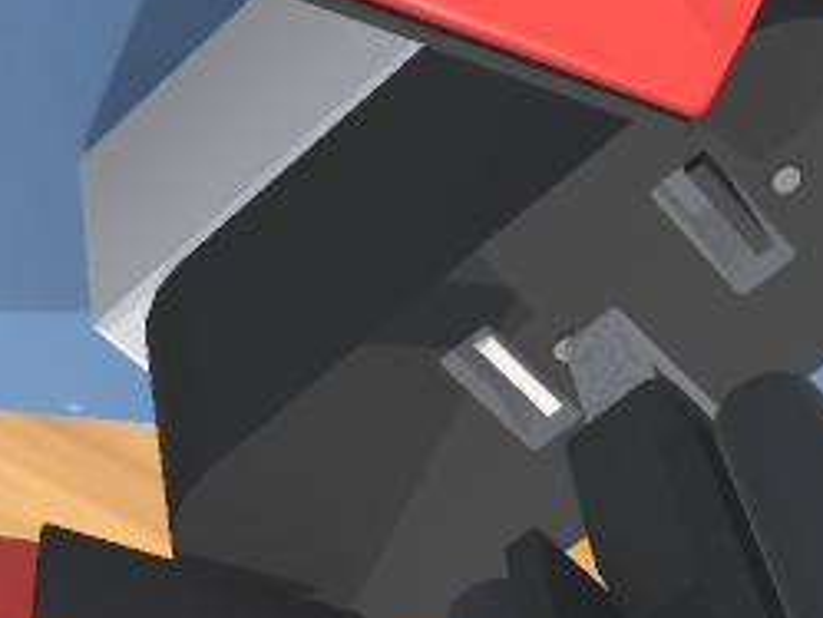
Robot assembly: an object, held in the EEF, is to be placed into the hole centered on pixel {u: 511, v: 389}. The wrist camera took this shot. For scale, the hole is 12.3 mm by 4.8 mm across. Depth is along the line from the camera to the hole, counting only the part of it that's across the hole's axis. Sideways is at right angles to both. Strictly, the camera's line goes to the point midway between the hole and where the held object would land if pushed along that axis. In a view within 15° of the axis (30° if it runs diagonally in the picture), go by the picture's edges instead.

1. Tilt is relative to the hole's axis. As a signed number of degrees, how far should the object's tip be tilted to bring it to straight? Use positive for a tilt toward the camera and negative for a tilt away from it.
+5°
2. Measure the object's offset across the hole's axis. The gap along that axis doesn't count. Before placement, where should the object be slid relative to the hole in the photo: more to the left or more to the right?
It should be slid more to the left.
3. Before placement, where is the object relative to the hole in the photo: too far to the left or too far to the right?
It's too far to the right.
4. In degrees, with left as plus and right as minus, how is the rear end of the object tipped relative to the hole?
+4°
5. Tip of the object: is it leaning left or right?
Right.
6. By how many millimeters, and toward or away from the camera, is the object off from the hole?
5 mm toward the camera.
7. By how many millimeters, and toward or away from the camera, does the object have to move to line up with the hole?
5 mm away from the camera.
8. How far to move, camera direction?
5 mm away from the camera.
